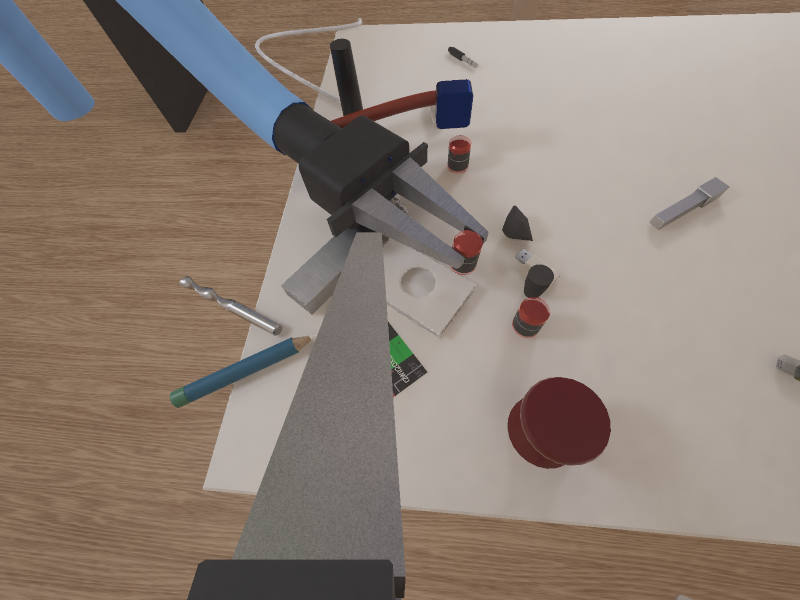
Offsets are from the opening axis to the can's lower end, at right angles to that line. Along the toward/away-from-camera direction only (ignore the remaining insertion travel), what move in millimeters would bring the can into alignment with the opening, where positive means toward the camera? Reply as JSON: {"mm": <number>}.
{"mm": 9.7}
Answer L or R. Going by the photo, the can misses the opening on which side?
R
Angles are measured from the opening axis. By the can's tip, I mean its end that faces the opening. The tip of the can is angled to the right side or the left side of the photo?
It is angled to the left side.
